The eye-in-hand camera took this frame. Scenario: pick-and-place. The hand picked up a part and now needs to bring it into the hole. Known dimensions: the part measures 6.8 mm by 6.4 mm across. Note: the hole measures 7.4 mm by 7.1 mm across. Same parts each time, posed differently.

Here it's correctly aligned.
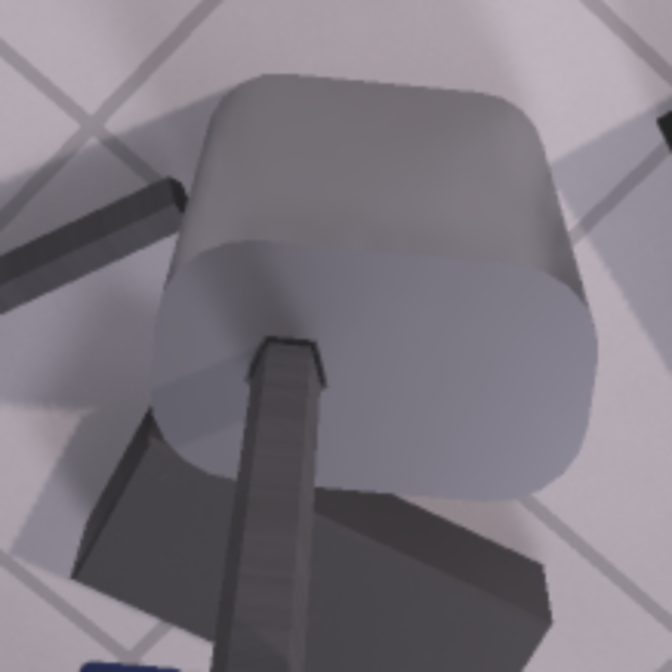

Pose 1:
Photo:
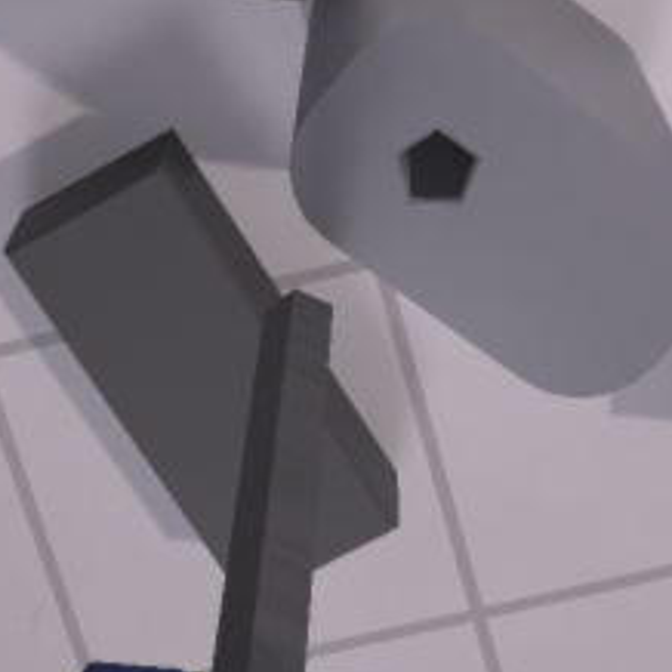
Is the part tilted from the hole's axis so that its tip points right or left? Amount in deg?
1 degree right
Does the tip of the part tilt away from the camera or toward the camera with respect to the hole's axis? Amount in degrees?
6 degrees toward
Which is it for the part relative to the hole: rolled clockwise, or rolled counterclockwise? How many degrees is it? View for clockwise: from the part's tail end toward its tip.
11 degrees counterclockwise
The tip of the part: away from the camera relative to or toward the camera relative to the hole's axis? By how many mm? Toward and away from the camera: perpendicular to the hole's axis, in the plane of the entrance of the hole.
15 mm away
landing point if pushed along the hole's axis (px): (301, 306)

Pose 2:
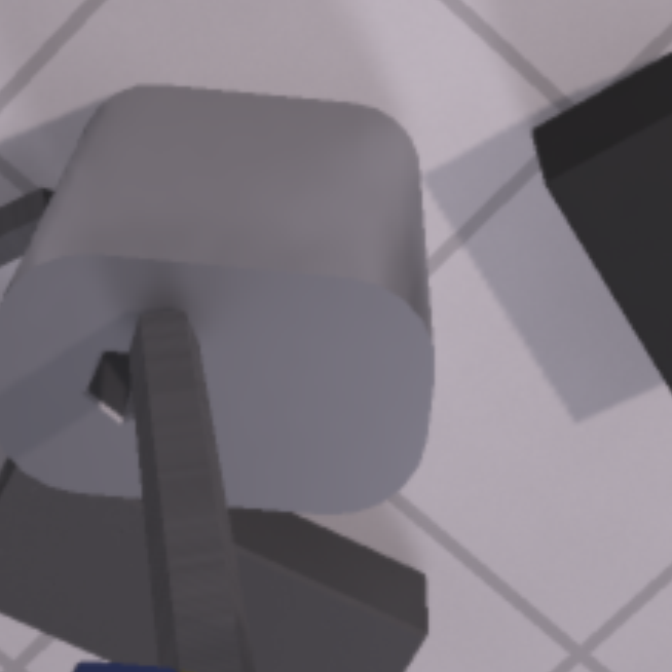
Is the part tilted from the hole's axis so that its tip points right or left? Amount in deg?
12 degrees left
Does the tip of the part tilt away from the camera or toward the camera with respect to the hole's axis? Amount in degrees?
1 degree toward
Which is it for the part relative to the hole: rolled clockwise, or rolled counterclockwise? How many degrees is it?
7 degrees counterclockwise
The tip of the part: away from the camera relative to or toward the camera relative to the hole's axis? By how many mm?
7 mm toward
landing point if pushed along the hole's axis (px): (165, 331)

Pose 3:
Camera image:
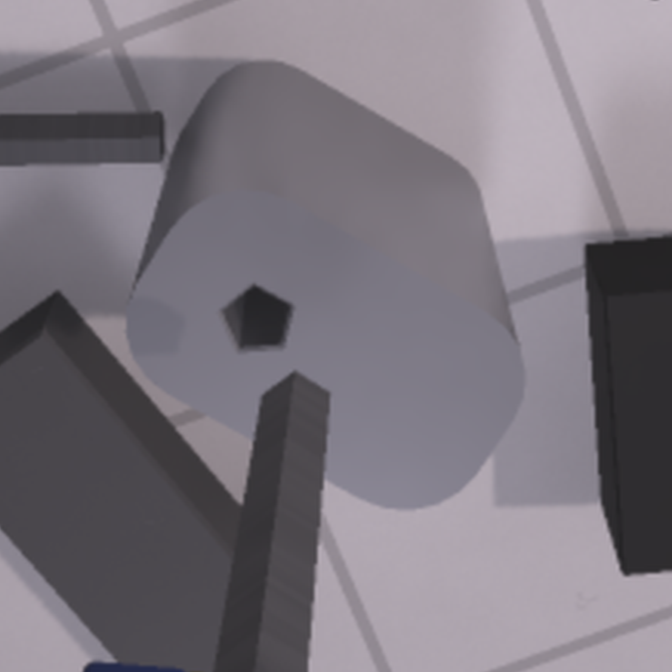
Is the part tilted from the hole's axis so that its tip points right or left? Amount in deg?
2 degrees right
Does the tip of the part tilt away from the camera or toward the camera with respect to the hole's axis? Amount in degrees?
1 degree away
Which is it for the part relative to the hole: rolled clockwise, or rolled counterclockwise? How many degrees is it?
2 degrees clockwise
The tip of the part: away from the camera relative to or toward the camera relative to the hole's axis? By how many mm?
1 mm away
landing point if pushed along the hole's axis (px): (299, 330)

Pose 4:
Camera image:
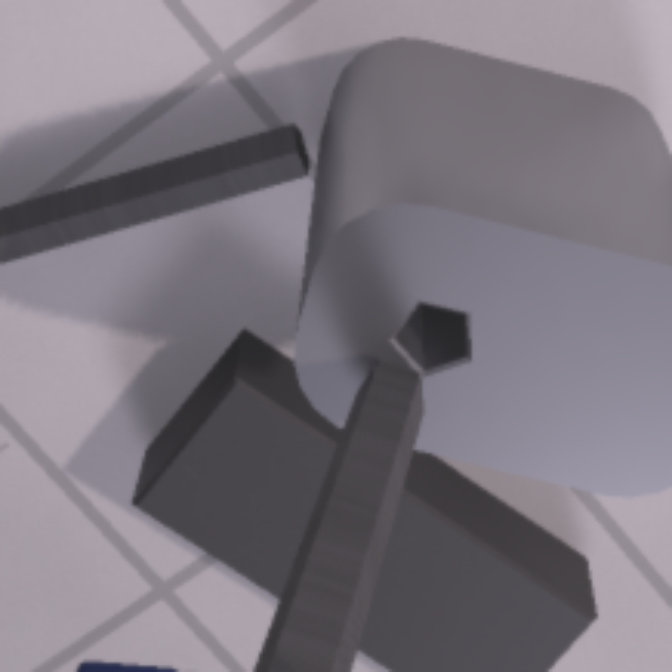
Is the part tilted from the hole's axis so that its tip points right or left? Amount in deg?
9 degrees right
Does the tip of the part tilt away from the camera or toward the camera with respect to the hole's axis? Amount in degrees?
3 degrees away
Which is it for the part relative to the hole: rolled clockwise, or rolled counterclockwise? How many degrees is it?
2 degrees counterclockwise
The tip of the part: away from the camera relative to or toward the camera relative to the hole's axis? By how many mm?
5 mm away
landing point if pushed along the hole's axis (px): (393, 381)

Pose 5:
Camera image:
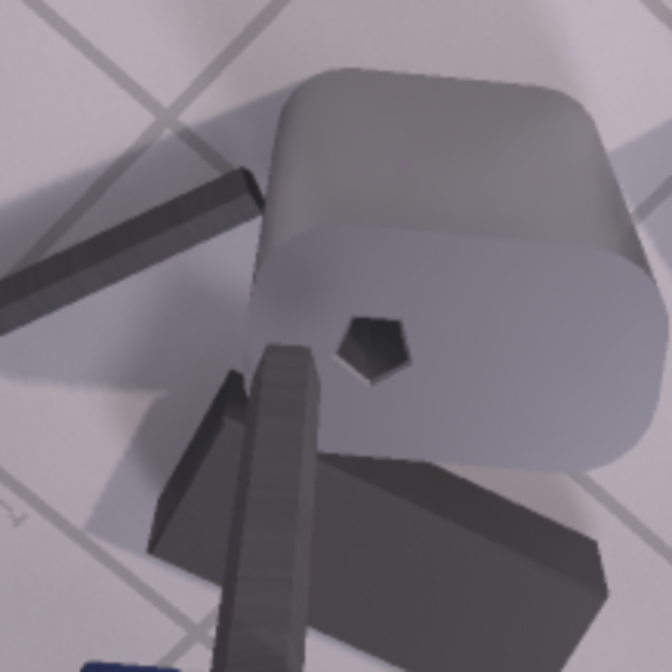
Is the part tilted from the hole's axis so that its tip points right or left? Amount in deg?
0 degrees
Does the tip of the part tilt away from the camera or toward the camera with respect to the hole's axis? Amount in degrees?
0 degrees
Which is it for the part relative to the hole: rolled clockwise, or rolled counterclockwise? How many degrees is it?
1 degree counterclockwise
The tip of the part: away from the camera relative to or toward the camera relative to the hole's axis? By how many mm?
2 mm toward
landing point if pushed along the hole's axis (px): (290, 331)
